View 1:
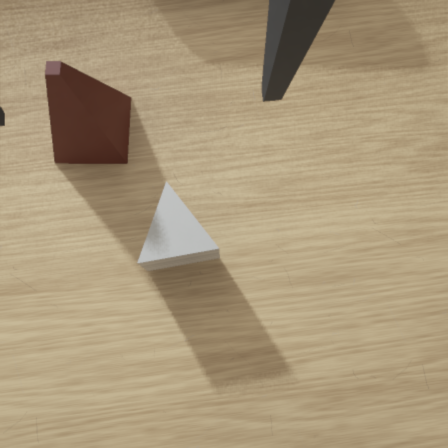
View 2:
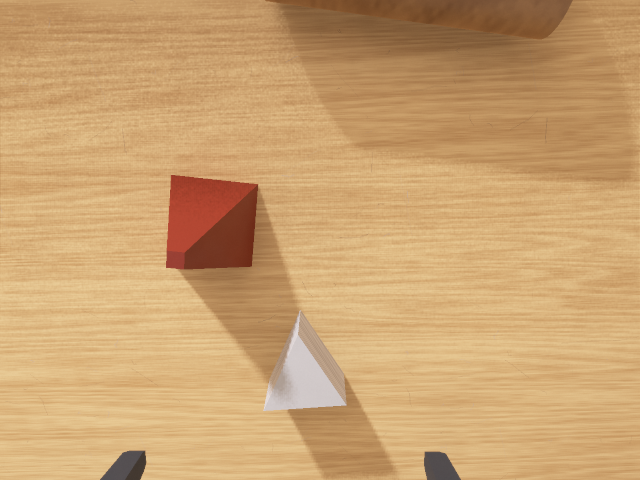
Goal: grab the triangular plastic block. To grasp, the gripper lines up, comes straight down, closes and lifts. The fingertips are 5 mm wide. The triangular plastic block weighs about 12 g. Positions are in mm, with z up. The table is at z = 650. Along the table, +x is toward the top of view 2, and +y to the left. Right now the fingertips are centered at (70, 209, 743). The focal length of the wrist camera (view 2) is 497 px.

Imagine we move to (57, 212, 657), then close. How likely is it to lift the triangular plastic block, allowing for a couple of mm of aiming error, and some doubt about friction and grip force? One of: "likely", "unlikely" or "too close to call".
too close to call

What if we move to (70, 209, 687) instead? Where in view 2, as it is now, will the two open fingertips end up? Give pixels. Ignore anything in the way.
(197, 352) and (392, 353)
